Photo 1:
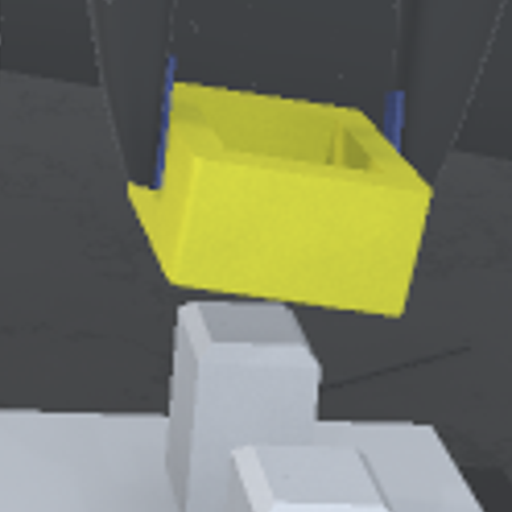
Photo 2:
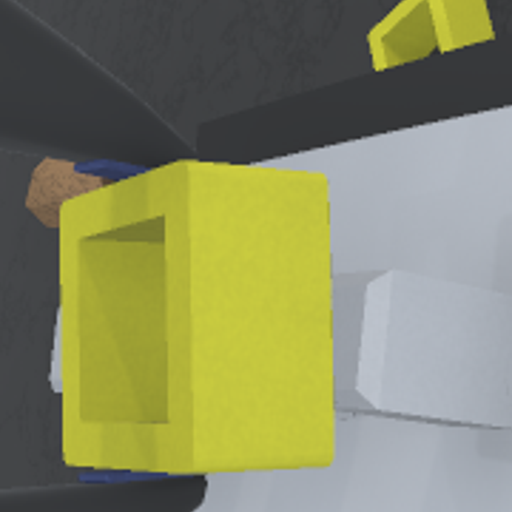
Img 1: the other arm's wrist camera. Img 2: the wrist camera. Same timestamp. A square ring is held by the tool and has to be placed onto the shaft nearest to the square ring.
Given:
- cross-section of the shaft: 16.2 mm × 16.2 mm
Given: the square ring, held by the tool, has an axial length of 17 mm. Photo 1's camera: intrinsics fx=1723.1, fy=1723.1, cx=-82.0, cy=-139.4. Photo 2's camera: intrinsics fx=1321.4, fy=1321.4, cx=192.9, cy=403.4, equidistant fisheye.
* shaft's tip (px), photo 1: (248,322)
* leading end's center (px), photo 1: (256,250)
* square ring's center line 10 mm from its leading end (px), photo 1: (272,181)
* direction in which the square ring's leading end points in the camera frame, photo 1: [-0.17, 0.97, 0.19]
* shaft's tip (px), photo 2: (330,337)
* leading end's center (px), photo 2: (254,326)
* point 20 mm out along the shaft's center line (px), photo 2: (183,312)
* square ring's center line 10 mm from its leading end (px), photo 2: (177,325)
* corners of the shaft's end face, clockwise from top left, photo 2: (307,288), (367,284), (355,390), (296,387)
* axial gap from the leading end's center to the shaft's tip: 10.6 mm
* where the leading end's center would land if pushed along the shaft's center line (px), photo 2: (329,339)
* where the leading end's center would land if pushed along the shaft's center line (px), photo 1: (250,323)
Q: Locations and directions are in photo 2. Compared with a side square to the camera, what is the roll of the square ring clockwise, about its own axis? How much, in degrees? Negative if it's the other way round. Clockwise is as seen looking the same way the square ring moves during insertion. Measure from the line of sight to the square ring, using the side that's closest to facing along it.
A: -3.9
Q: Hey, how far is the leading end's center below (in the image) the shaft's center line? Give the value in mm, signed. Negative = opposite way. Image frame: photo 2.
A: 0.3
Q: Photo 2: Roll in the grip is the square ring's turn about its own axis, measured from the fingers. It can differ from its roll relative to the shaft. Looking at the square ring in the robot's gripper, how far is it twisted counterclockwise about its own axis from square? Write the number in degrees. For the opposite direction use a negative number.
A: 0.0
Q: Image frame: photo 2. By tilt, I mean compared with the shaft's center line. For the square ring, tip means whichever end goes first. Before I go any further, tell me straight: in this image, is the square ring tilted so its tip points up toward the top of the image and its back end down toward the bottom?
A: Yes
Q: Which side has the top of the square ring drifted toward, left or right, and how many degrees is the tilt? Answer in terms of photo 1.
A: Right, 7.1°
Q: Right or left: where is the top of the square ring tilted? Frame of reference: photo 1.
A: right
